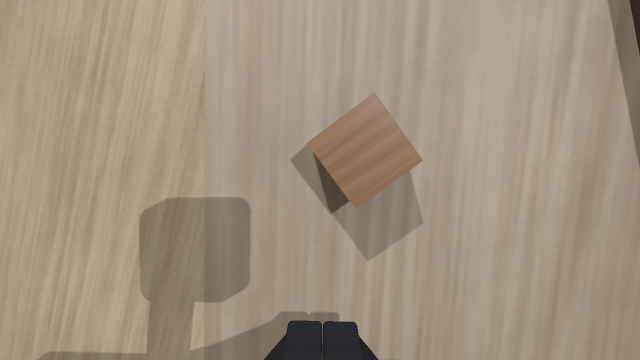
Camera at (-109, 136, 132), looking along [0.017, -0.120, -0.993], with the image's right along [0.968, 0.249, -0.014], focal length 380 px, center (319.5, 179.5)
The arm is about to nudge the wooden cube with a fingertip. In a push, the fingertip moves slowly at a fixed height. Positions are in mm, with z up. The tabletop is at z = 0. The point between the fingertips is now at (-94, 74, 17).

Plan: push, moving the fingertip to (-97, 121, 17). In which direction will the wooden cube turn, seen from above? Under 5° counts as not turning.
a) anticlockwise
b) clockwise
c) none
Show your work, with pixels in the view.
The push goes from (322, 335) to (353, 193).
In the view, it goes mostly up.
The center of mass is at (361, 150).
The push's line passes through the center of mass.
Pushing up, through the center of mass, slides it with almost no turn.
Answer: c
